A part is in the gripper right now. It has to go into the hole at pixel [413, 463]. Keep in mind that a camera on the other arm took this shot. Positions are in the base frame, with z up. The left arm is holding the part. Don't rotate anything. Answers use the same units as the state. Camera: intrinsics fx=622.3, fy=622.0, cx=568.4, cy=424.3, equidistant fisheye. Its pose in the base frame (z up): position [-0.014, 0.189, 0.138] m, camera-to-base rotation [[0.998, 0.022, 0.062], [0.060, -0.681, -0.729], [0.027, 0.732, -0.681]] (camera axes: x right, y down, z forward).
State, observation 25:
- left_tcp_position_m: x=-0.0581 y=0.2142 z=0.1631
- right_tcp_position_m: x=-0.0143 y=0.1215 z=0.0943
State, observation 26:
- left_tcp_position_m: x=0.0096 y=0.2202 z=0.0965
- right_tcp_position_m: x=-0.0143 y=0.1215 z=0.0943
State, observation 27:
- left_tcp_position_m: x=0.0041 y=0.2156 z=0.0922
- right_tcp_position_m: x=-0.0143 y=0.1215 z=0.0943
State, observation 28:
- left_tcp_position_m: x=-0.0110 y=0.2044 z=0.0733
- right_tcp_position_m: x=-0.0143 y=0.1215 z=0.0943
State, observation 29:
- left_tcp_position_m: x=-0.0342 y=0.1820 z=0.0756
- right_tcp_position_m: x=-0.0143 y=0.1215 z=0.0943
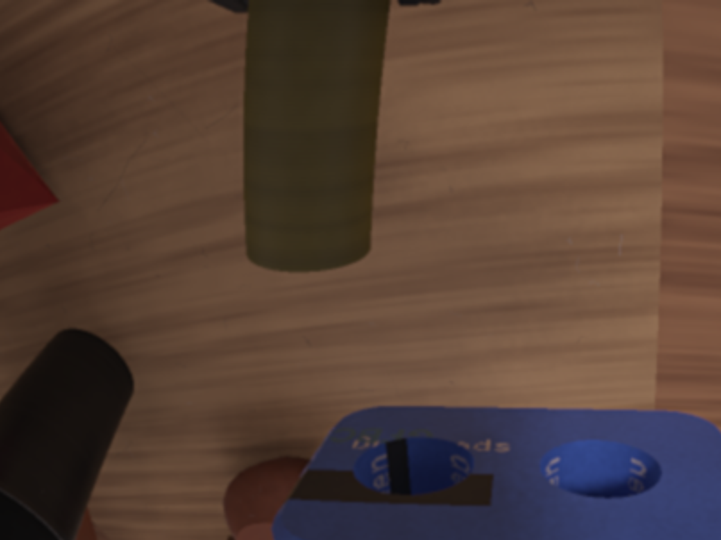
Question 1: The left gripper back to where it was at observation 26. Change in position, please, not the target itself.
x=0.0438 y=0.0382 z=0.0209

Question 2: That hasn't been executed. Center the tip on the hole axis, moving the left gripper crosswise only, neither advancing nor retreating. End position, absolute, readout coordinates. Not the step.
x=-0.0245 y=0.1810 z=0.0733
